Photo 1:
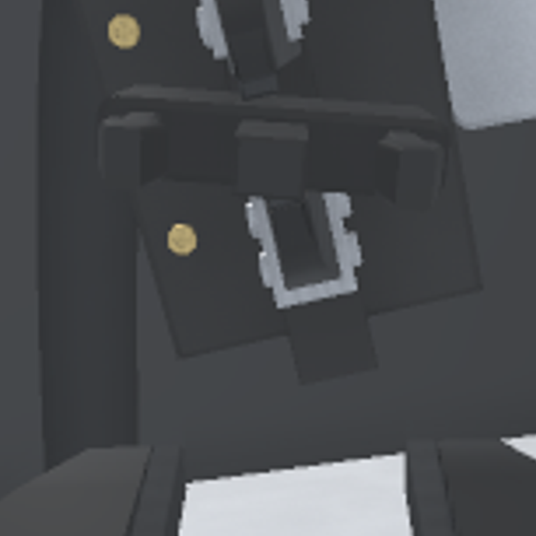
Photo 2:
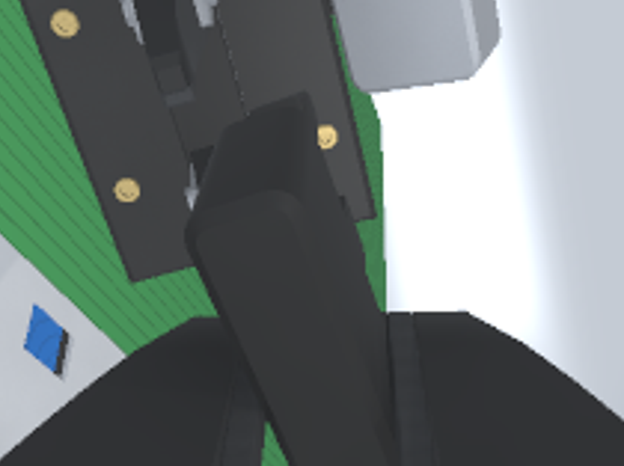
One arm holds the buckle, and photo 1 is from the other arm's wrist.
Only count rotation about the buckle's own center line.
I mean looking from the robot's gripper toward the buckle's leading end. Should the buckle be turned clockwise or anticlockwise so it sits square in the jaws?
Clockwise

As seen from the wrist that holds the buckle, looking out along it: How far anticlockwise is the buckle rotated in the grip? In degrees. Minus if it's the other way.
+17

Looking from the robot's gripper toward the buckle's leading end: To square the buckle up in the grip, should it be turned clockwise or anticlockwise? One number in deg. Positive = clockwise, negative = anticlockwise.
+17

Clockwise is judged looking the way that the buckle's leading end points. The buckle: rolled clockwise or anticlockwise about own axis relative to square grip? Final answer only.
Anticlockwise
